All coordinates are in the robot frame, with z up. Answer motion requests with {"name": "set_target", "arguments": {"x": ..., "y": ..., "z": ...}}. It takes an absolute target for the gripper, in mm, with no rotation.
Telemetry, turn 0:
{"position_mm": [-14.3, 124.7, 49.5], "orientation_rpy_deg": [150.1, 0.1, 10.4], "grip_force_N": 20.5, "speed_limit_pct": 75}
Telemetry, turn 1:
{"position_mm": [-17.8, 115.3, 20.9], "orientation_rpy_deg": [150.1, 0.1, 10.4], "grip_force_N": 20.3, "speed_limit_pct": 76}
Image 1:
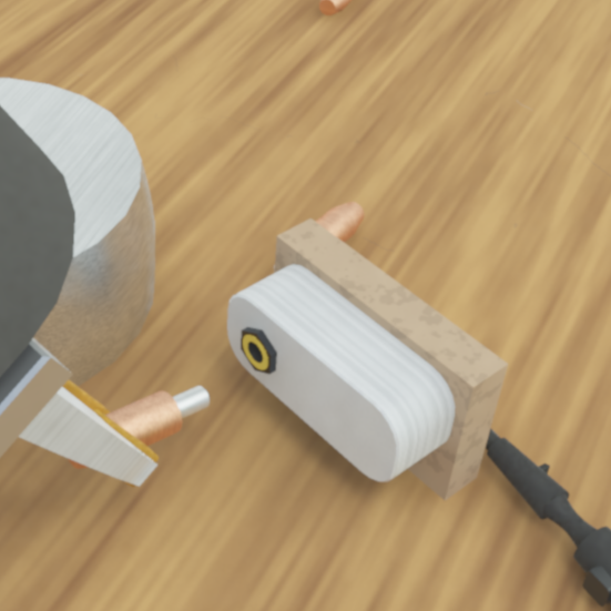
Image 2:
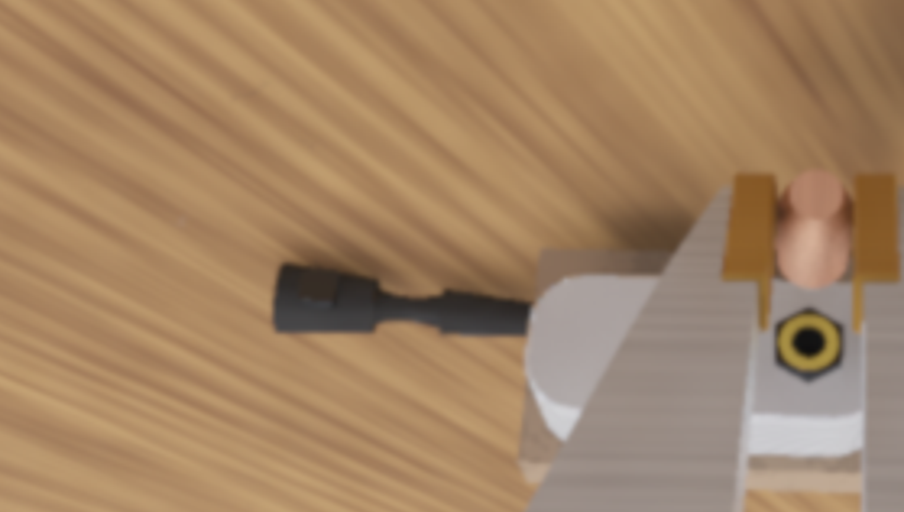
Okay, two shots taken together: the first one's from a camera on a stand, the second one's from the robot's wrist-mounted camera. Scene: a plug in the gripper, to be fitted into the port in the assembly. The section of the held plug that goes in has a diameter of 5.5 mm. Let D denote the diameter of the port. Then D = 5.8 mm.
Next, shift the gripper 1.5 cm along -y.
{"name": "set_target", "arguments": {"x": -17.8, "y": 100.3, "z": 20.9}}

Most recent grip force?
20.3 N

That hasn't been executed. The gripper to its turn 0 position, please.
{"name": "set_target", "arguments": {"x": -14.3, "y": 124.7, "z": 49.5}}
